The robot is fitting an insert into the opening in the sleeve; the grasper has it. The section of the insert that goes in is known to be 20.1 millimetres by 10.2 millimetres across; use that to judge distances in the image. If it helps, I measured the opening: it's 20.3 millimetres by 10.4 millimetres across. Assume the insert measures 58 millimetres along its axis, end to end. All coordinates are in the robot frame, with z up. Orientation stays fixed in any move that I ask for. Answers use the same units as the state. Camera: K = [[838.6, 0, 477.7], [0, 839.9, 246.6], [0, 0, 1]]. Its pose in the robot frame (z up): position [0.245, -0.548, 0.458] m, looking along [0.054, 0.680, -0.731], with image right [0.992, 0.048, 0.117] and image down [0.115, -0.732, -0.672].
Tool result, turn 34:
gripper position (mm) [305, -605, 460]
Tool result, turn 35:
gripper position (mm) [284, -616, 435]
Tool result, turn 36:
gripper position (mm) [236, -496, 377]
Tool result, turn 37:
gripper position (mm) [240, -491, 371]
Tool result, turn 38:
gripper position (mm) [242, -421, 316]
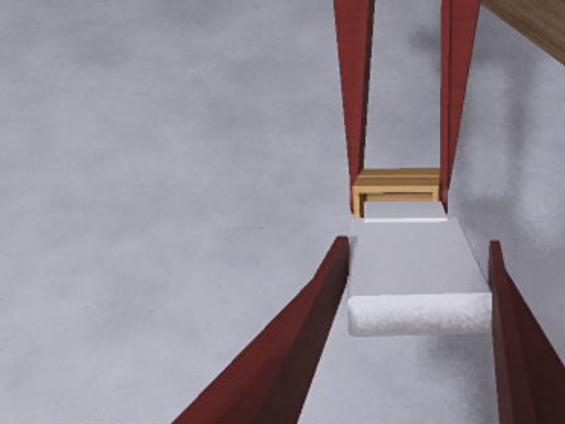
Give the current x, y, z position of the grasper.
[242, -421, 316]

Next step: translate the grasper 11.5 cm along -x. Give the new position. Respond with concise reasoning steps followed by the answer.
Now at [242, -421, 316]
Move by [-115, 0, 0]
x: 242 - 115 = 127
y: -421 + 0 = -421
z: 316 + 0 = 316
Final answer: [127, -421, 316]

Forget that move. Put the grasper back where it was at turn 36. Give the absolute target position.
[236, -496, 377]

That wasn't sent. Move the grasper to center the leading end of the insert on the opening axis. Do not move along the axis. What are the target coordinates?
[240, -422, 315]
